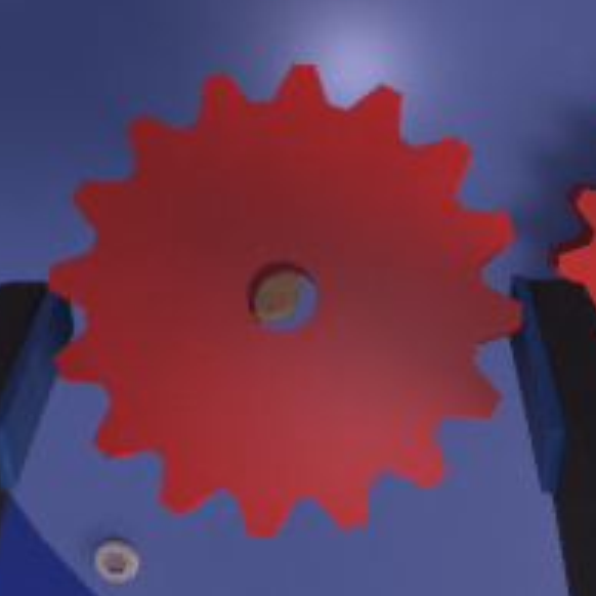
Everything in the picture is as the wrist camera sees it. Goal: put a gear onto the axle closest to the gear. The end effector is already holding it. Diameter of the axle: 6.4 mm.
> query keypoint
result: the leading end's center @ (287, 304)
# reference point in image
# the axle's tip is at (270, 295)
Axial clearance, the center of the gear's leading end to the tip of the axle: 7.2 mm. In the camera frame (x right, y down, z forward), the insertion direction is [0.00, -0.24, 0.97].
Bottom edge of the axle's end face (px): (270, 312)
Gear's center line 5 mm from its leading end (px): (283, 299)
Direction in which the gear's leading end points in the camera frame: [0.02, 0.06, 1.00]
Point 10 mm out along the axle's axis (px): (263, 314)
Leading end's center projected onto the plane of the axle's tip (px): (291, 291)
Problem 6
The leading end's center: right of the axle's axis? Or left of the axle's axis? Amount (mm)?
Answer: Right, 2.3 mm
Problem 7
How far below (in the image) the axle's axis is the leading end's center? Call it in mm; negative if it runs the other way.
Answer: -0.4
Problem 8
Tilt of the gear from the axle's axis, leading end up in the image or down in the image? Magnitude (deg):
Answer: Down, 17°
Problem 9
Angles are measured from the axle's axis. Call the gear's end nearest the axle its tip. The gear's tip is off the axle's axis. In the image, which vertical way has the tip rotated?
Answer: Down
